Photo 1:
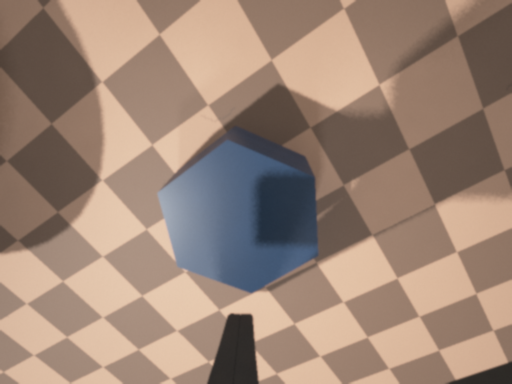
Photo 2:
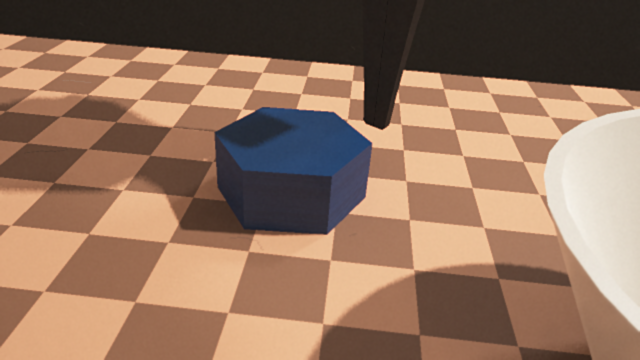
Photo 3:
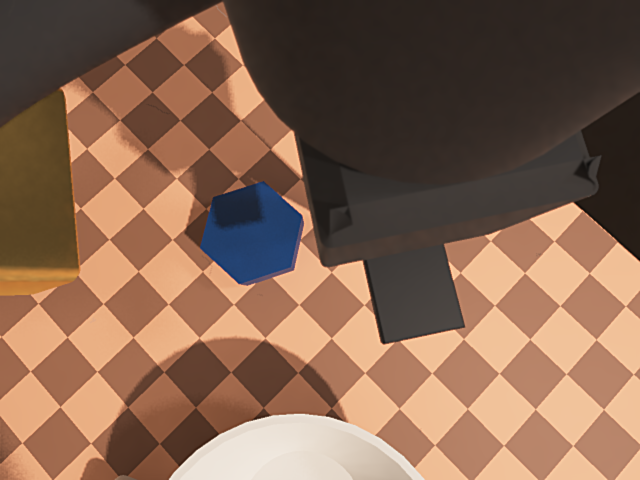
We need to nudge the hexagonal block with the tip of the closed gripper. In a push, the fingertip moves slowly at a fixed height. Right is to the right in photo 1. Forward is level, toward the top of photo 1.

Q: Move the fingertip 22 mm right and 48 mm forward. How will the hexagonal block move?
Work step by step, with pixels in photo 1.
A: The push goes from (240, 316) to (295, 221).
In photo 1, it goes mostly up.
The center of mass is at (243, 209).
The push's line passes right of the center of mass.
Pushing up, right of the center of mass, turns it counterclockwise.
Answer: It slides, and turns counterclockwise by about 30° (seen from above).

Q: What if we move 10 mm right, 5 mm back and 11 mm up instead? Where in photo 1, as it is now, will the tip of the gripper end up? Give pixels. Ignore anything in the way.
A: (263, 346)

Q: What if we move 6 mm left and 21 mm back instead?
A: (228, 349)
